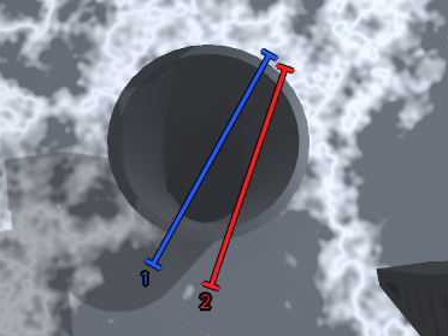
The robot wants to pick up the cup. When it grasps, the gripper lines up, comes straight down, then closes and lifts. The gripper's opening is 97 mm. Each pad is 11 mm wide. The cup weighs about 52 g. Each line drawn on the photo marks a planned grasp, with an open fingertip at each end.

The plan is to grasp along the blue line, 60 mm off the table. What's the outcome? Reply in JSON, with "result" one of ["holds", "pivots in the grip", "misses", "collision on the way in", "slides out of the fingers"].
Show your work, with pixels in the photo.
Open fingertips: [153, 264] and [269, 54]
Way in: clear.
The fingers overlap it by 22 mm from their tips.
Width at the pads: 68 mm
Once gripped, the pads press on it head-on.
Weight: about 52 g
Center of mass: [206, 168], 2 mm horizontally from the middle of where it's gripped
The pads can hold that.
Answer: {"result": "holds"}
